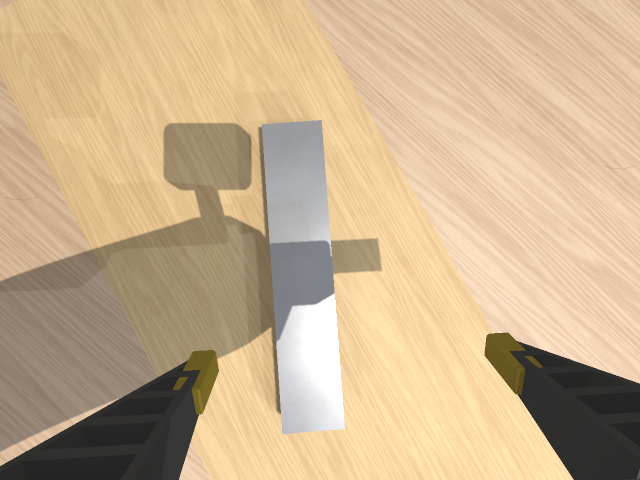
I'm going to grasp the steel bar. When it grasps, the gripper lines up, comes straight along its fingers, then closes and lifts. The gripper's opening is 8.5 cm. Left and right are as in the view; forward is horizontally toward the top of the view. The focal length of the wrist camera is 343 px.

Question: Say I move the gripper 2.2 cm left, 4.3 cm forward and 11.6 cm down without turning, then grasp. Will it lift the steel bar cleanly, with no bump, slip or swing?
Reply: No

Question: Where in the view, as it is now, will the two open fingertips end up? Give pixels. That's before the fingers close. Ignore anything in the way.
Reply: (235, 241) and (363, 234)
